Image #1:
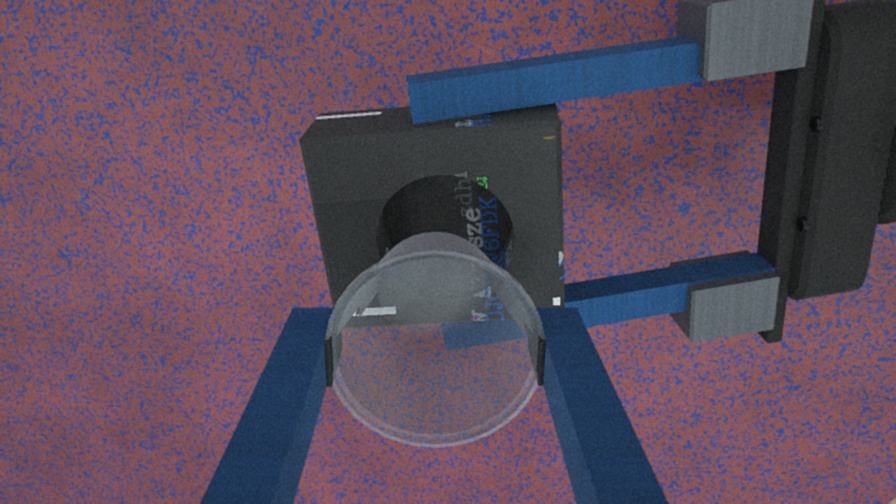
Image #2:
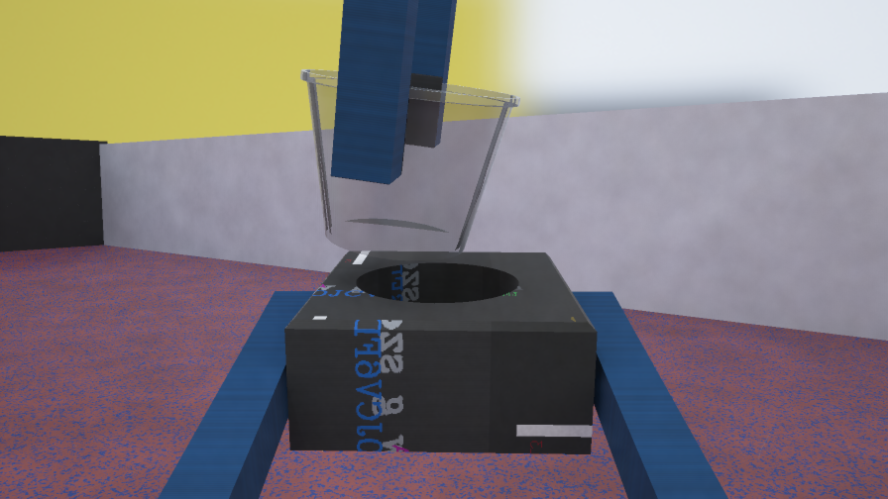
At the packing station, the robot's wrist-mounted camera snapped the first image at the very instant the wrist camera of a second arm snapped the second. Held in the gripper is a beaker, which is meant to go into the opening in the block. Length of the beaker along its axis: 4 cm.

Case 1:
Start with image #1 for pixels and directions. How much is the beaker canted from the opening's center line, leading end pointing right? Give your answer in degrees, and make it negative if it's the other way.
-2.9

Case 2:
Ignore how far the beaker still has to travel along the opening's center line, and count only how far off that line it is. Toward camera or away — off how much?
11.7 mm away from the camera.

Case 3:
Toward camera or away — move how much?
11.7 mm toward the camera.

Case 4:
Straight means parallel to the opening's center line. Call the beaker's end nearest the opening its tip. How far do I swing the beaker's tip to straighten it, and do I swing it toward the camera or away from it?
7.6°, toward the camera

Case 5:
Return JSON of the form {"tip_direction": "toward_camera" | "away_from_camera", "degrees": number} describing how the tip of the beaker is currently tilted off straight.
{"tip_direction": "away_from_camera", "degrees": 7.6}
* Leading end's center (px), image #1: (435, 289)
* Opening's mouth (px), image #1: (444, 240)
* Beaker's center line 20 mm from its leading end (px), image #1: (435, 318)
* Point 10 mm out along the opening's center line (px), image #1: (443, 255)
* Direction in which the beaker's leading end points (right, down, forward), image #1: [-0.02, -0.34, 0.94]
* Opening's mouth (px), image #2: (437, 280)
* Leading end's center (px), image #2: (395, 239)
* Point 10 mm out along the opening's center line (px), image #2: (437, 243)
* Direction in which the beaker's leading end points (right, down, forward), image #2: [-0.12, 0.95, 0.28]
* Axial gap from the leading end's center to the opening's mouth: 10.4 mm
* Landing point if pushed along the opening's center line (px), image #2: (395, 277)
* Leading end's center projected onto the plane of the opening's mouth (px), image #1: (437, 273)
